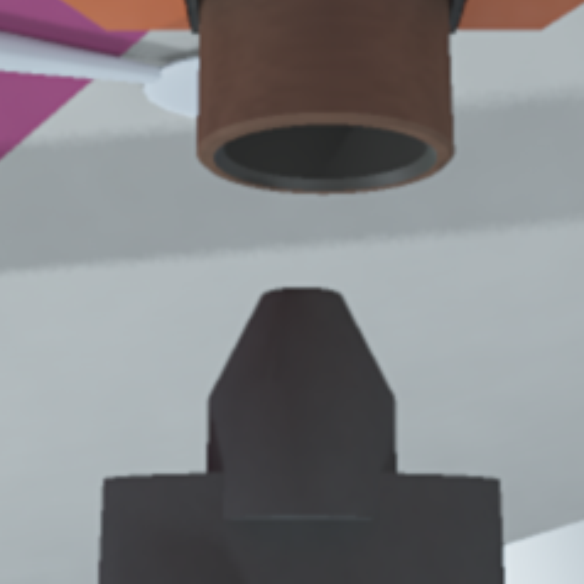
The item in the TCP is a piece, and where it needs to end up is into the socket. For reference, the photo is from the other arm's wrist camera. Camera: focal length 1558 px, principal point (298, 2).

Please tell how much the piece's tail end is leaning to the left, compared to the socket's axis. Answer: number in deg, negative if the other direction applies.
0

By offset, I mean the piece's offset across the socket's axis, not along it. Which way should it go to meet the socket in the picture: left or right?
Right

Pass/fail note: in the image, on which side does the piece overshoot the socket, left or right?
Left

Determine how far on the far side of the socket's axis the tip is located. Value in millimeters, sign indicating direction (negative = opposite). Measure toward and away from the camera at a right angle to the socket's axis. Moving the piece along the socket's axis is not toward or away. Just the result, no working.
1

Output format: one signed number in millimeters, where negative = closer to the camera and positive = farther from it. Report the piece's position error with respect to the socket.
1
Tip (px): (301, 296)
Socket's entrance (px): (325, 159)
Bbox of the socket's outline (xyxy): [224, 127, 426, 188]
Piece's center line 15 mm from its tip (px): (301, 511)
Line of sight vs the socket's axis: 73°
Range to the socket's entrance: 11.7 cm
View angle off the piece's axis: 77°
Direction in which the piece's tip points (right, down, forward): [0.00, -0.92, 0.40]
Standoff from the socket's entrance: 10 mm
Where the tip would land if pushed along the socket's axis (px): (301, 164)
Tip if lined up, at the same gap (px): (326, 292)
